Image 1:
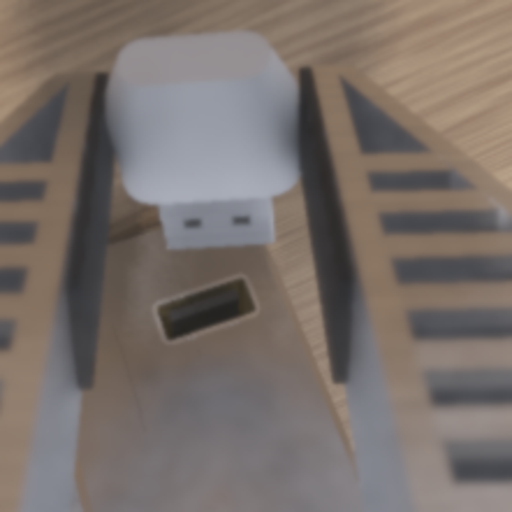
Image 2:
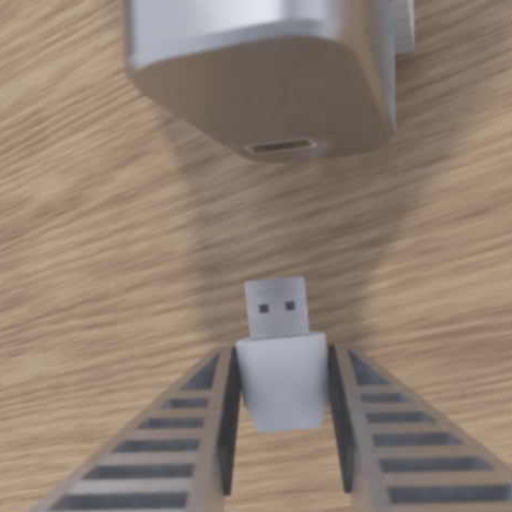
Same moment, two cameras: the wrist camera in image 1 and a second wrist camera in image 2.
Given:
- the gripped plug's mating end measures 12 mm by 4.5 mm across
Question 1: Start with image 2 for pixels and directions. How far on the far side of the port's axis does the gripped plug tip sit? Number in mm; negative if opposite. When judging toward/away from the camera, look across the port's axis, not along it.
-1.5
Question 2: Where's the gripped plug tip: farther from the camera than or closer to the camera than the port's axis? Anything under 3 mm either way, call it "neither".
neither
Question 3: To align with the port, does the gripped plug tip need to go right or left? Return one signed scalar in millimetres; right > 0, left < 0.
2.0
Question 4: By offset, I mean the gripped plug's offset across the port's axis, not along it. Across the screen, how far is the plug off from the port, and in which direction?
2.0 mm to the left
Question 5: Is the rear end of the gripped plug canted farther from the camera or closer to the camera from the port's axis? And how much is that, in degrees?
farther, 3.1°
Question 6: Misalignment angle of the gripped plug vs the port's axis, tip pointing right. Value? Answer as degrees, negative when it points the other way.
-4.3
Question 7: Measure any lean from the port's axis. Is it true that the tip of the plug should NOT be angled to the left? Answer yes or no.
yes
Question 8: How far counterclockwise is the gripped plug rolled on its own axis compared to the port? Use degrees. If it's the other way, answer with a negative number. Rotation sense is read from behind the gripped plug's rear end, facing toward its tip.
-17.9
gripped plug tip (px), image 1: (220, 229)
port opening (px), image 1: (206, 308)
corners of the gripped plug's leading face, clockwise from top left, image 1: (168, 215), (272, 208), (274, 244), (168, 250)
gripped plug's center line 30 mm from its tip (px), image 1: (194, 67)
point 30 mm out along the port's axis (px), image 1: (202, 204)
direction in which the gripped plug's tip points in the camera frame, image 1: [0.10, 0.64, 0.76]
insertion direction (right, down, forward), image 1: [0.03, 0.60, 0.80]
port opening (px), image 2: (280, 146)
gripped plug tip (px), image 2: (274, 278)
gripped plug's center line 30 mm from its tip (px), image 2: (289, 419)
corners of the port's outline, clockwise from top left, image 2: (246, 146), (307, 138), (313, 145), (255, 153)
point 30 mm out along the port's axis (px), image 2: (284, 293)
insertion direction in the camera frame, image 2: [-0.03, -1.00, -0.07]
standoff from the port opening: 26.8 mm
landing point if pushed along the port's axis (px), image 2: (270, 144)
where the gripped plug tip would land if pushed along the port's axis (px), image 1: (221, 319)
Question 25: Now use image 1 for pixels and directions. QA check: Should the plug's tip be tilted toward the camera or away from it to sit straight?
The tip should be tilted 3.1° away from the camera.
